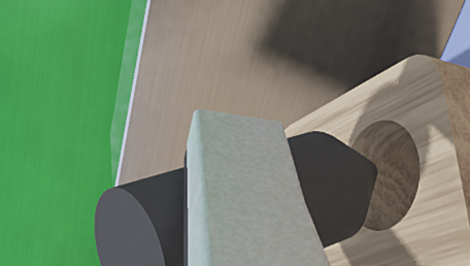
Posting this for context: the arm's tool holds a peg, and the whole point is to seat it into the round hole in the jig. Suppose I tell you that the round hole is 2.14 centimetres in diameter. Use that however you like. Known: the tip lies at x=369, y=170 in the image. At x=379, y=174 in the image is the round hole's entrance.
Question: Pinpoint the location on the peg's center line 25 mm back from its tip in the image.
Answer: x=274, y=202

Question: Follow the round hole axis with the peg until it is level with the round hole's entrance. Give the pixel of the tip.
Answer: x=376, y=171

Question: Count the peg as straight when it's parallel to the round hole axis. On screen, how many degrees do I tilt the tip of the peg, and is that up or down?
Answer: 21°, down

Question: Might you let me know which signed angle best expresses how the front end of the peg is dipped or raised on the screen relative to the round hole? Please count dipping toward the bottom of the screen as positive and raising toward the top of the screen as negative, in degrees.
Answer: -21°

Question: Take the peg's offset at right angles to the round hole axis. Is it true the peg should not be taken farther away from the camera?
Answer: Yes

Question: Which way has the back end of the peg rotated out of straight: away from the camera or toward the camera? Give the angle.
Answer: Toward the camera, 10°

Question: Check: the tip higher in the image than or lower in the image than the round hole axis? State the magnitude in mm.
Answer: Higher, 0.4 mm

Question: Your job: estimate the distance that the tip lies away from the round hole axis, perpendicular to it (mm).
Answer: 1.1 mm
